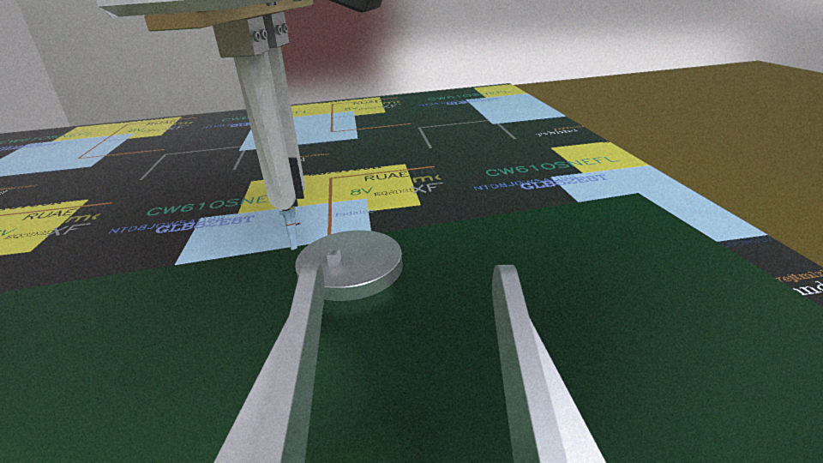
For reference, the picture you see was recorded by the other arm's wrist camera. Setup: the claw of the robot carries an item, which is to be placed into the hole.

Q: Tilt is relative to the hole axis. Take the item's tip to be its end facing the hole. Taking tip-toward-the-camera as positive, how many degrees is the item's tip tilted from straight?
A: 9 degrees
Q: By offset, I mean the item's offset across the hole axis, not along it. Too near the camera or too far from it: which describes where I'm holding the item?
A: Too far from it.
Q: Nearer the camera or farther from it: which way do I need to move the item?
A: Nearer the camera.
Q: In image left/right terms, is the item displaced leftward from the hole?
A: Yes
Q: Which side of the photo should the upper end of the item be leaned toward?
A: The left.
